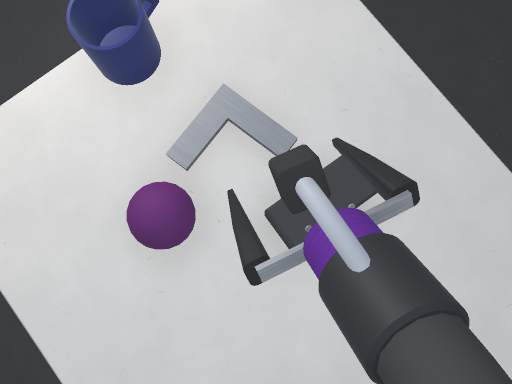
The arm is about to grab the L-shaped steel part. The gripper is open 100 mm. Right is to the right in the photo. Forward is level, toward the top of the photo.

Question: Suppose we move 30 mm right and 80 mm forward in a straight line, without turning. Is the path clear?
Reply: Yes.
